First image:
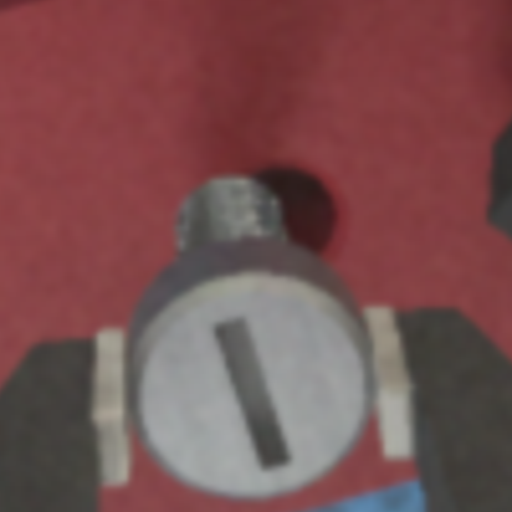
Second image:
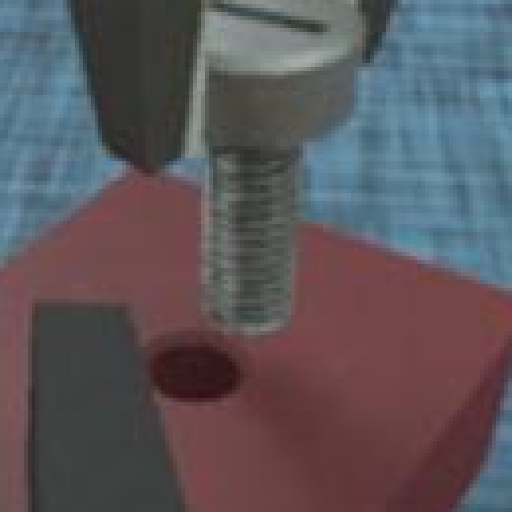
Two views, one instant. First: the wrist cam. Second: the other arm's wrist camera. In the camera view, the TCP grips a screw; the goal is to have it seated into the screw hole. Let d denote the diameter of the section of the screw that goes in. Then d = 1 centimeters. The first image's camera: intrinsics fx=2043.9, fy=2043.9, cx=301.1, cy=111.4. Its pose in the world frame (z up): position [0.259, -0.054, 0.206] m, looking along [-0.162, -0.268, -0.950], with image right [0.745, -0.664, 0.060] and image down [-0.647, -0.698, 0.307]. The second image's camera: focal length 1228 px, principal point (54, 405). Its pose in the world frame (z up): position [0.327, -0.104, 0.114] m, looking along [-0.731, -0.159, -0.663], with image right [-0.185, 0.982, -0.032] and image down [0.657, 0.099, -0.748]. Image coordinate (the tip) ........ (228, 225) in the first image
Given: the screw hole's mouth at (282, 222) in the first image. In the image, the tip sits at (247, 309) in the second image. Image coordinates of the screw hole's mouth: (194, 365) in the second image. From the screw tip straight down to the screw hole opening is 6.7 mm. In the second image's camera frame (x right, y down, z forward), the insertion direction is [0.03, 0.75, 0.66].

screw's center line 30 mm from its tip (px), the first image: (250, 372)
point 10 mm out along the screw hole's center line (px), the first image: (288, 262)
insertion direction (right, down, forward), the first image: [-0.06, -0.31, 0.95]
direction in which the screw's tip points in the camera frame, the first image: [-0.09, -0.33, 0.94]
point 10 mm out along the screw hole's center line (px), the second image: (198, 293)
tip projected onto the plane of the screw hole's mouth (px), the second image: (243, 356)
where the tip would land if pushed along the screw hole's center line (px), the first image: (226, 199)
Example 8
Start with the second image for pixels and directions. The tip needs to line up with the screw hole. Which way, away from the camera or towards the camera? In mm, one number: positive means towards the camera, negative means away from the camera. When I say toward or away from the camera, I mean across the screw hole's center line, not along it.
2.1
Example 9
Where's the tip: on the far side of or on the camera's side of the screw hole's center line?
far side
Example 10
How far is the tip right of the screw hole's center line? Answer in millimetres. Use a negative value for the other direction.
5.4
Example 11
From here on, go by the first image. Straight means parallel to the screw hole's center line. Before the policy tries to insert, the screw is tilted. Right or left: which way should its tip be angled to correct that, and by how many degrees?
Right, 2 degrees
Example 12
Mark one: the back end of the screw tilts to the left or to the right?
right
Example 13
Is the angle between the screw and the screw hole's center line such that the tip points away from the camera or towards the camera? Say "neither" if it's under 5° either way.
neither
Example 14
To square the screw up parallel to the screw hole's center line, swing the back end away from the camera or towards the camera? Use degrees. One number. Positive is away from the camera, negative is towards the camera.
-1
